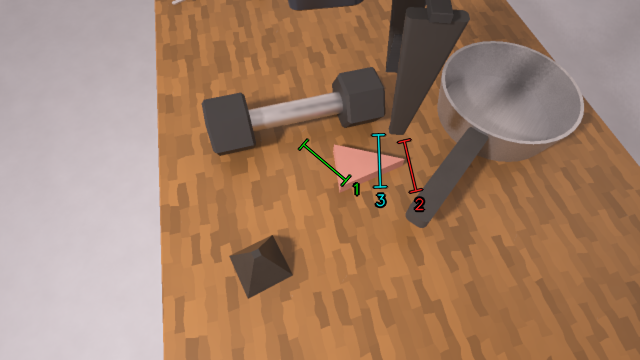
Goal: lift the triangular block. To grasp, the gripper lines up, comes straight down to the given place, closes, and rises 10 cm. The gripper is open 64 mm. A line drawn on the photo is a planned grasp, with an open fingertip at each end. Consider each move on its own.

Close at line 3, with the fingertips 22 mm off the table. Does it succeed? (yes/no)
no

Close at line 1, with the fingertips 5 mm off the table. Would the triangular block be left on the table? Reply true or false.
true
